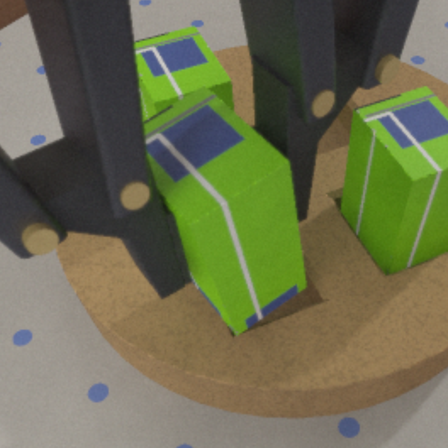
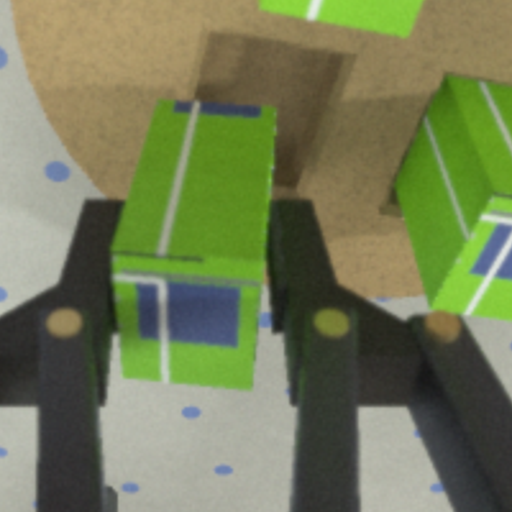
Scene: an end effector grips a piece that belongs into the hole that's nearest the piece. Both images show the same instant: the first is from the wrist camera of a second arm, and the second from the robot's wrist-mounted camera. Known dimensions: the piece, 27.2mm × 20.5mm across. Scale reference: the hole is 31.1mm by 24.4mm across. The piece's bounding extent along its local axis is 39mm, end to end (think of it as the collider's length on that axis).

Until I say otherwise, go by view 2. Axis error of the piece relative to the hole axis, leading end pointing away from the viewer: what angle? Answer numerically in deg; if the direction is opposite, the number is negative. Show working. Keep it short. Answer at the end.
If it were straight, the piece would be seen about 38° from end-on
It's seen about 37° from end-on
Its rear end leans 38 - 37 = 1° toward the viewer, so its leading end points away from the viewer
So: 1
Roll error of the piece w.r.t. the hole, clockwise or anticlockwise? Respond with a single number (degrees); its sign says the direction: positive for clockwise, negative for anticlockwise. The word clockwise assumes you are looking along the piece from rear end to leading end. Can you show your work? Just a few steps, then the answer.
Across its leading end, its midline runs from [159, 162] to [272, 170]
Matched to the hole, that would run from [160, 152] to [270, 179]
So it's rolled about 12° anticlockwise
So: -12
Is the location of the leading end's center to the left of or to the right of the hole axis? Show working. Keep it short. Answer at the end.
Leading end at [215, 166], hole at [256, 120]
Gap along the axis ≈ 7.9 mm
Pushed straight in, it lands at [214, 140]
Its miss has a component of 42.9 px to the left
Scale that way ≈ 5.36 px/mm
Offset = 42.9 / 5.36 = 8.0 mm
So: left
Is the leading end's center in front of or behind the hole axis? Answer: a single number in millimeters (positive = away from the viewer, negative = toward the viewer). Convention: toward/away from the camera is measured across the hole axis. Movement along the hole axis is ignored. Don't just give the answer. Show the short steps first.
View 2: leading end at [215, 166], hole at [256, 120]
View 1: leading end at [240, 275], hole at [256, 268]
Let g be the gap along the axis, d the offset away from view 2's camera, and s the offset to the right in view 2
s ≈ -8.0 mm
In view 2 it looks 7.5 mm out along the axis: 0.57 g + 0.82 d + 0.04 s = 7.5
In view 1 it looks -1.2 mm out along the axis: 0.62 g - 0.63 d + 0.46 s = -1.2
Solving: g = 8.0 mm, d = 4.0 mm
So: 4.0
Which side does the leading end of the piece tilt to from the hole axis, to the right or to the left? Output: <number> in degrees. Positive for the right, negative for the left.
7
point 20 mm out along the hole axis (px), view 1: [252, 214]
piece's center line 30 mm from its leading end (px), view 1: [210, 186]
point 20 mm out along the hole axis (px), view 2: [262, 189]
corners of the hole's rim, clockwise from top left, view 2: [210, 35], [345, 60], [297, 194], [176, 174]
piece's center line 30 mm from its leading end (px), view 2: [194, 281]
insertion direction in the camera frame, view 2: [0.00, -0.64, 0.77]
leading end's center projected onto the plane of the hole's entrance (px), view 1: [242, 293]
